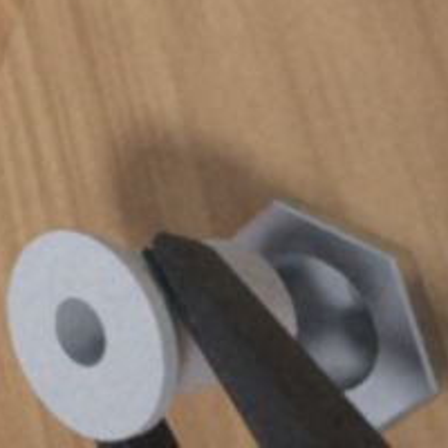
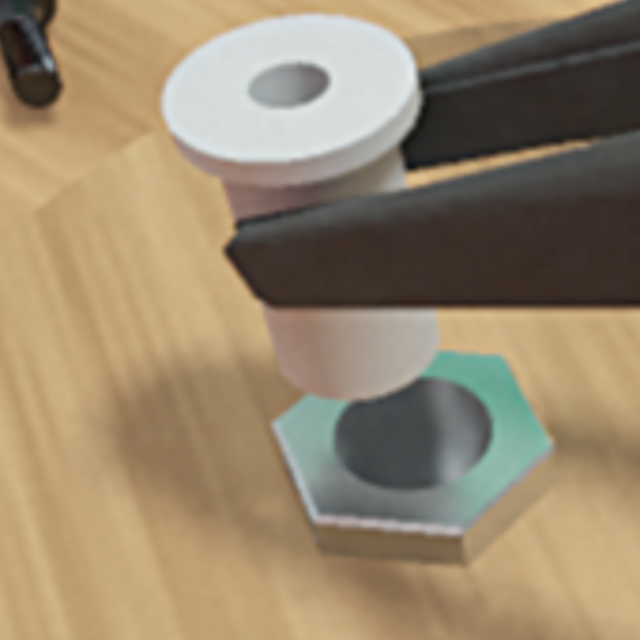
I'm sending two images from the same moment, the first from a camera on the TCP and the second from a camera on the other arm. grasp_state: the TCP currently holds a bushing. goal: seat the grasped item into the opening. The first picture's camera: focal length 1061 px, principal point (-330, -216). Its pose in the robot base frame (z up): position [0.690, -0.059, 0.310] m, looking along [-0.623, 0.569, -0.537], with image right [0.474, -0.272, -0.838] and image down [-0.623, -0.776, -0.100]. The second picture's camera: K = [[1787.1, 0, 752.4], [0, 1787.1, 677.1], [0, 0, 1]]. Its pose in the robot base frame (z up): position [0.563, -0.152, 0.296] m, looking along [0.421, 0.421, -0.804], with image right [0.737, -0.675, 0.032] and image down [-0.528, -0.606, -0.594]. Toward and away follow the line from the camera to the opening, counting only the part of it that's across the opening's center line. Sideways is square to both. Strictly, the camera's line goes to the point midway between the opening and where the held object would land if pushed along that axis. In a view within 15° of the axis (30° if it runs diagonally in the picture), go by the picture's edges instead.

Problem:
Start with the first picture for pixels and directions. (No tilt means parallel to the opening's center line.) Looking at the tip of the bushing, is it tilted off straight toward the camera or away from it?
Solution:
Toward
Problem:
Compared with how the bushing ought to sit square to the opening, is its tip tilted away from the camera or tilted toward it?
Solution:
Toward it
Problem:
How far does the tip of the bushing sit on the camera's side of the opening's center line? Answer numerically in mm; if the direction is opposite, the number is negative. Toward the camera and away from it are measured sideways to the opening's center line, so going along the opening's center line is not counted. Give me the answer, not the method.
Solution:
-1.8
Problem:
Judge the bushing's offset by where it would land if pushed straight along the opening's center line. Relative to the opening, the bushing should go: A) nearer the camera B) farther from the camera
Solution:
A
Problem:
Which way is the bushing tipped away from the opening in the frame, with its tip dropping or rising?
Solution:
dropping
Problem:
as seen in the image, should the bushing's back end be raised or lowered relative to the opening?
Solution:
it should be lowered.
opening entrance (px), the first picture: (309, 321)
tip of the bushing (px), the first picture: (234, 306)
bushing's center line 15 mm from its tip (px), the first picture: (140, 321)
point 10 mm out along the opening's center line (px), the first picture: (258, 338)
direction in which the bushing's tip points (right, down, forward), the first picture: [0.87, 0.14, 0.48]
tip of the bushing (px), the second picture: (359, 344)
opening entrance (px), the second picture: (413, 431)
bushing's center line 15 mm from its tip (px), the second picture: (317, 189)
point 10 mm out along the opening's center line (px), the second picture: (398, 343)
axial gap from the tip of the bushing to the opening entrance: 8.5 mm
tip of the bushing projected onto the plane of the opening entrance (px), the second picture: (373, 419)
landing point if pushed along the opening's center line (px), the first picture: (277, 293)
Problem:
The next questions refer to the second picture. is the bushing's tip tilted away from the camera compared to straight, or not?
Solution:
no
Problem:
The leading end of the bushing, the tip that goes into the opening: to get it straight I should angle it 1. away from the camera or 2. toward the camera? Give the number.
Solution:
1
